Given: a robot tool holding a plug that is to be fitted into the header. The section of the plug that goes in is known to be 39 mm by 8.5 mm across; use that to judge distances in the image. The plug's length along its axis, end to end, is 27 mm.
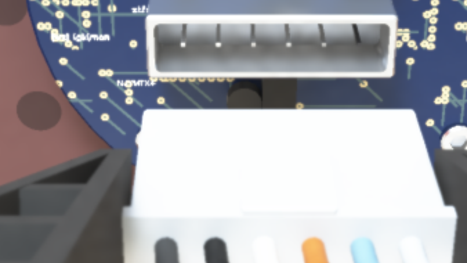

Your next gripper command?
It's lined up and straight, so push it straight in.
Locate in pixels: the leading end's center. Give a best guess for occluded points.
(278, 134)
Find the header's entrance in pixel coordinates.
(271, 48)
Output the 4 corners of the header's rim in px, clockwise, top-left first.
(153, 23), (390, 23), (387, 72), (154, 72)
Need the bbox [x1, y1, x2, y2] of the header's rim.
[153, 23, 390, 72]
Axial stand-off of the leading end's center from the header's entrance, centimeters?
2.8 cm
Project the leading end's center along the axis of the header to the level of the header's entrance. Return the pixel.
(271, 48)
